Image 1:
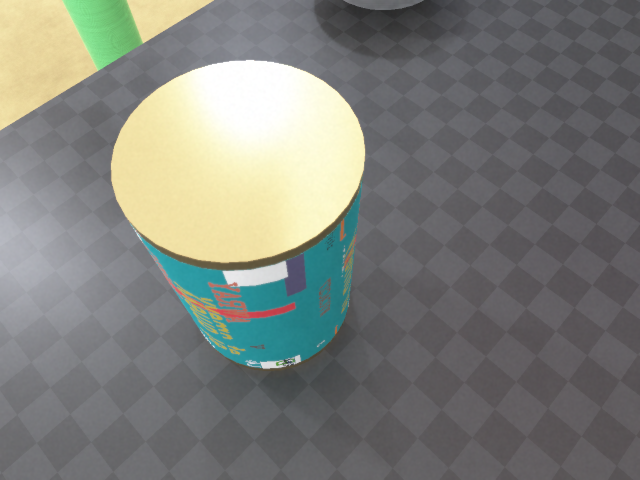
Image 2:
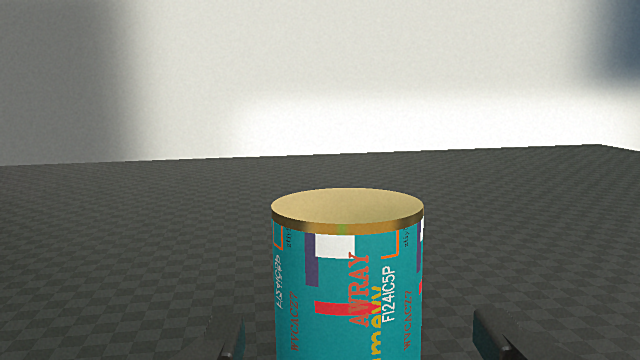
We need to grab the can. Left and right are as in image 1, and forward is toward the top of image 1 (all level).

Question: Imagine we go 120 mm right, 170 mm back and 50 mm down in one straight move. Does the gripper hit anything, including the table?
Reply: Yes
